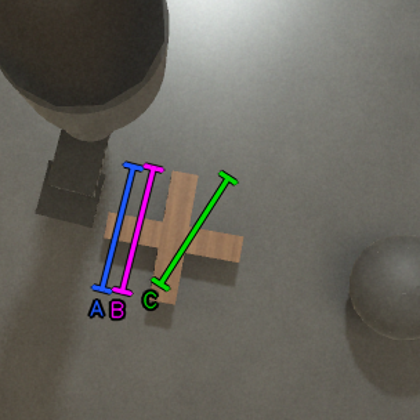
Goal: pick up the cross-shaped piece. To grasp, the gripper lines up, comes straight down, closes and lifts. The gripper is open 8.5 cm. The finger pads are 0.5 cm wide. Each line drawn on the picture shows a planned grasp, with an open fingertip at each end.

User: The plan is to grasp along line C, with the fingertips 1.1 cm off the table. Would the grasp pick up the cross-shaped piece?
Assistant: No.
